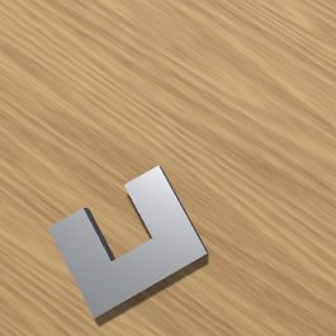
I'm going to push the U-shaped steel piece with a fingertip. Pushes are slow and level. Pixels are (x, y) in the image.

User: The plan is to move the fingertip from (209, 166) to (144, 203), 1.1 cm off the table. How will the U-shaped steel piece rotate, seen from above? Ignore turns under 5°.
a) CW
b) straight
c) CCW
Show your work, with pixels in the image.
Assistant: In the image, it goes mostly left.
The center of mass is at (131, 245).
The push's line passes above the center of mass.
Pushing left, above the center of mass, turns it counterclockwise.
Answer: c
